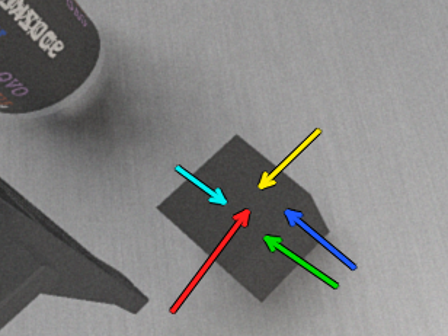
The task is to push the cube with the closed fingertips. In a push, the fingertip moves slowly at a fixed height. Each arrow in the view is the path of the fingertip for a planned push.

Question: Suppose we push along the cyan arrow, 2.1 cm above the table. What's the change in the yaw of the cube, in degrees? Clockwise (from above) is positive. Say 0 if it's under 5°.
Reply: 0
